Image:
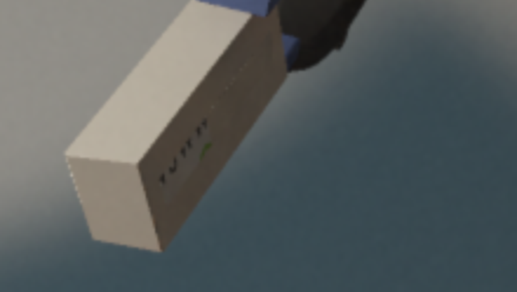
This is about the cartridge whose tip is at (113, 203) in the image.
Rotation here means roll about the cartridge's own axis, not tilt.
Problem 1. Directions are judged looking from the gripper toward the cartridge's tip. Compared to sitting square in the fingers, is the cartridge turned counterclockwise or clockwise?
Clockwise
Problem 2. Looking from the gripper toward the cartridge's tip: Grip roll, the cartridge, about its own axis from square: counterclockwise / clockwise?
Clockwise
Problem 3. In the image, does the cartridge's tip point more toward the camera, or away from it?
Toward
